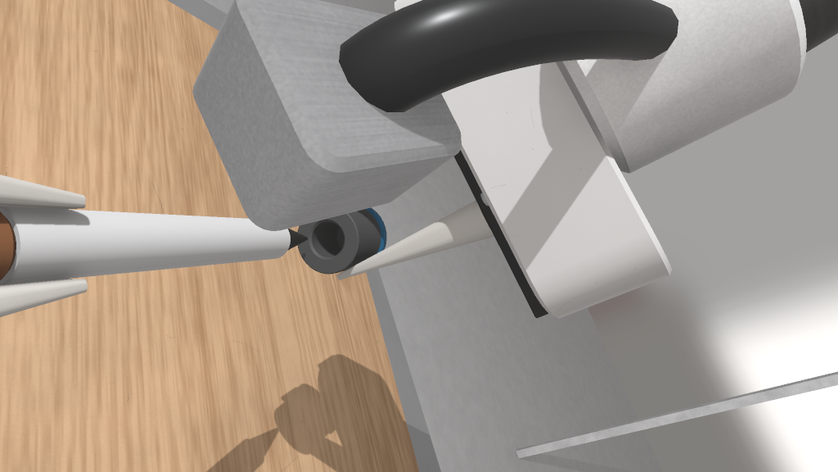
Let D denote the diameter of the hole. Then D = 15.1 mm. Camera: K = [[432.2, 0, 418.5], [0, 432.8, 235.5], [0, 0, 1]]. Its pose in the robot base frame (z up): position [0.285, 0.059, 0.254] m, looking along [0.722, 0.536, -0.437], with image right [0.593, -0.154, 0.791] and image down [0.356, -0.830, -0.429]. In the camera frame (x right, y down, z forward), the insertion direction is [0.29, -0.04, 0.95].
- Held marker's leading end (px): (306,238)
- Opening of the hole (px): (326,239)
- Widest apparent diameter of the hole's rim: 36 px
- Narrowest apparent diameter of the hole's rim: 32 px
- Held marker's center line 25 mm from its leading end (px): (269,239)
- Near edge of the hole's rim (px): (342,238)
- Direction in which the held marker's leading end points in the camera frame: [0.27, -0.01, 0.96]
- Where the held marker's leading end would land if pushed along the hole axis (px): (312,238)
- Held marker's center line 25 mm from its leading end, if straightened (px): (268,242)
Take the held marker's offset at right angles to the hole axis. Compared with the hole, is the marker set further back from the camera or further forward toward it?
Further back
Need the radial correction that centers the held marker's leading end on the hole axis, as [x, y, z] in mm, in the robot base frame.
[2.6, -2.5, 5.6]
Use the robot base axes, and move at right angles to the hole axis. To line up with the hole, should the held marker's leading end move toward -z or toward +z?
+z
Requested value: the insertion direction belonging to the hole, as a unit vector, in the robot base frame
[0.85, 0.50, -0.17]
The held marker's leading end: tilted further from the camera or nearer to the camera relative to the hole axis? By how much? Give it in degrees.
1 degree further
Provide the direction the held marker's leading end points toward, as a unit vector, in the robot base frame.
[0.85, 0.48, -0.20]
